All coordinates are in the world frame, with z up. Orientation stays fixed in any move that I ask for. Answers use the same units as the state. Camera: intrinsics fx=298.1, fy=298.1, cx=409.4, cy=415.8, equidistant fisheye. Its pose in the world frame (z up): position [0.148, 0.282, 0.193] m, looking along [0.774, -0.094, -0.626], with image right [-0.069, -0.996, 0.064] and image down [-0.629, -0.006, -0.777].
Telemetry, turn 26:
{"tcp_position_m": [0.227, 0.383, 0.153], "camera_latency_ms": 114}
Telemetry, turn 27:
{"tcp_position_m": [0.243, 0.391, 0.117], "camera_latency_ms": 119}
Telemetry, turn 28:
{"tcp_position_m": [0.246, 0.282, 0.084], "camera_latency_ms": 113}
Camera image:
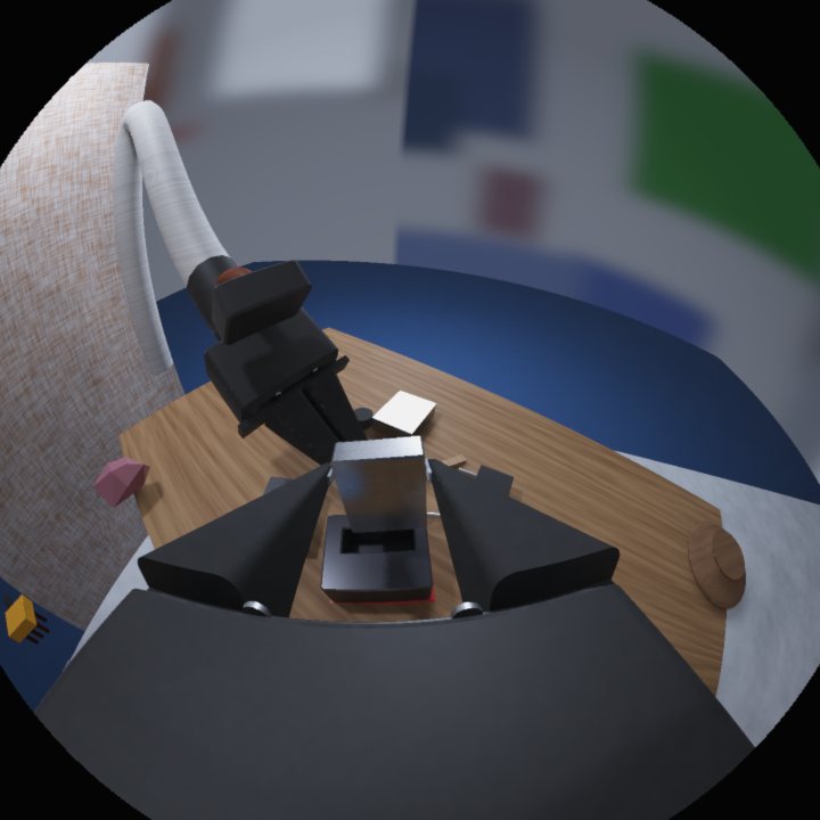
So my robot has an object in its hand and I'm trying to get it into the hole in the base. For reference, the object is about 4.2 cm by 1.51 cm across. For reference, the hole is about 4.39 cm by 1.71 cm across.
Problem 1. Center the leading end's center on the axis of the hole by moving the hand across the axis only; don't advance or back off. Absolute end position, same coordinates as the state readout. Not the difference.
[0.241, 0.290, 0.083]
